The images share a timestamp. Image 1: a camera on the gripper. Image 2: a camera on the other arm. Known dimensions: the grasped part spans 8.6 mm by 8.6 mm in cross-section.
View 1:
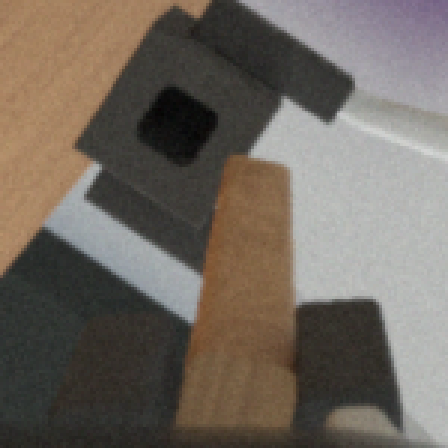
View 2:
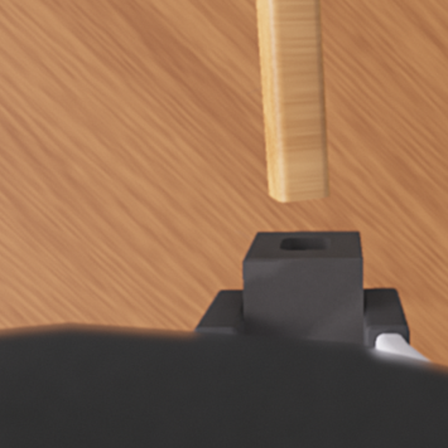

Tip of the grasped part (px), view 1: (253, 191)
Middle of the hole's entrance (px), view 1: (177, 126)
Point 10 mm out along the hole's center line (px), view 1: (172, 135)
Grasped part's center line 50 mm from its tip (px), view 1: (245, 294)
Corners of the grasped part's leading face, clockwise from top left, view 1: (228, 151), (294, 166), (278, 231), (213, 216)
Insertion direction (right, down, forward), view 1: [-0.03, -0.08, 1.00]
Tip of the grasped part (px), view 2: (299, 194)
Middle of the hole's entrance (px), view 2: (305, 243)
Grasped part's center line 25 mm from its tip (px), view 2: (290, 37)
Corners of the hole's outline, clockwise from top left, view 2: (282, 237), (330, 237), (330, 249), (278, 250)
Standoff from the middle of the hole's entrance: 11.4 mm
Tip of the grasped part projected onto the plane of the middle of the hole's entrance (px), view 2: (300, 262)
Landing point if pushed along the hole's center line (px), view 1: (254, 178)

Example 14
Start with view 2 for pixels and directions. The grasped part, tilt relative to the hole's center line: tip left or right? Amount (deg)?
Right, 2 degrees

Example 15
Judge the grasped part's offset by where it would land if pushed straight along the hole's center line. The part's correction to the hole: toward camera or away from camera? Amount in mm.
Away from camera, 12.5 mm.

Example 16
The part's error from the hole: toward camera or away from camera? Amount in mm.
Toward camera, 12.5 mm.

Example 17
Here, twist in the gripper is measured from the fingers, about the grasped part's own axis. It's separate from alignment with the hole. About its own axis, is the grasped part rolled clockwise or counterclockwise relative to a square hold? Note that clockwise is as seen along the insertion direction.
Clockwise

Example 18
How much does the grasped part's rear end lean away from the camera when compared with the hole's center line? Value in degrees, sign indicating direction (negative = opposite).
-1

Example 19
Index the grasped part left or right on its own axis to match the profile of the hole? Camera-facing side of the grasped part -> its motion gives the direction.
Left

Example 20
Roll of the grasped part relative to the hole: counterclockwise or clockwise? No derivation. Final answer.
Counterclockwise
